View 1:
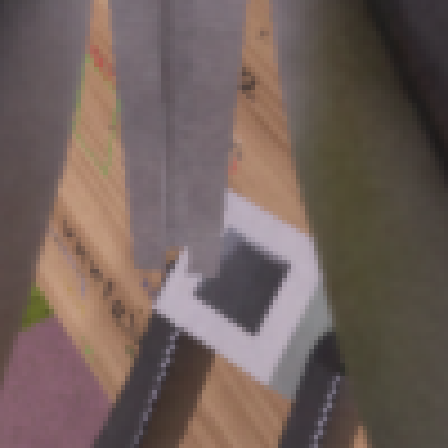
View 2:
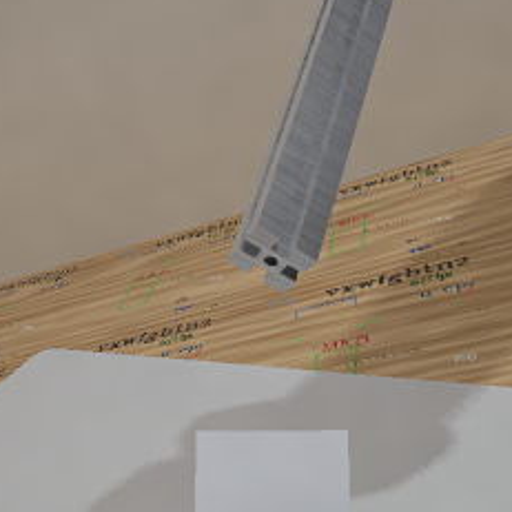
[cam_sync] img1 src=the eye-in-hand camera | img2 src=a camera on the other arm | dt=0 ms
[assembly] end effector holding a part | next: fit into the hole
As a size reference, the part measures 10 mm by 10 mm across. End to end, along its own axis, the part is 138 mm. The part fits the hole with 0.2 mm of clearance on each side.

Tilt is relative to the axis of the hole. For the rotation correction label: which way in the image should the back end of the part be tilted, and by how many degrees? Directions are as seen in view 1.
Left, 18°
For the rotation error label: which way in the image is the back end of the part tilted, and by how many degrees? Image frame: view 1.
Right, 18°
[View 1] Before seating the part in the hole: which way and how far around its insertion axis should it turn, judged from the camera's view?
clockwise 27°
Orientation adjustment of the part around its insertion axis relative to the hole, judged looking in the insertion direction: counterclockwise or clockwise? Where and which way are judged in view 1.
clockwise
